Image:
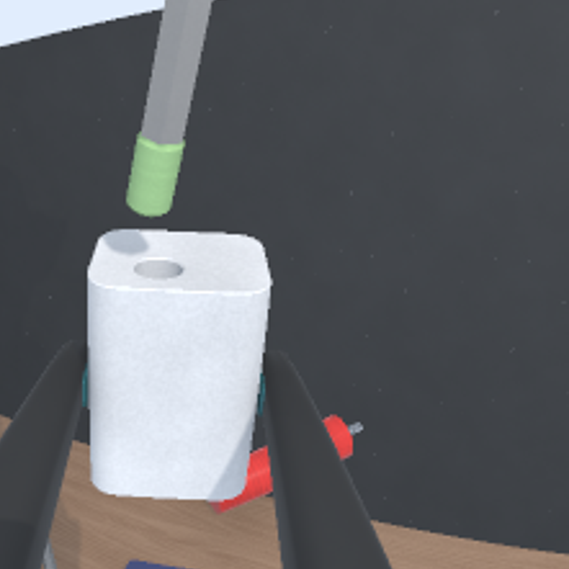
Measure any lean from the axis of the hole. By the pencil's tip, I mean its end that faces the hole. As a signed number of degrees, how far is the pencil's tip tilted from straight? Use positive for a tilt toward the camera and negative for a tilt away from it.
-13.3°
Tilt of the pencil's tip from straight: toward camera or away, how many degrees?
Away, 13.3°
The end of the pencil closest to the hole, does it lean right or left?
It leans left.
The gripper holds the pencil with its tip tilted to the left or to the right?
The tip is tilted to the left.
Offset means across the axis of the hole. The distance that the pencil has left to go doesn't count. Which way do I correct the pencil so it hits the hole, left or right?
right
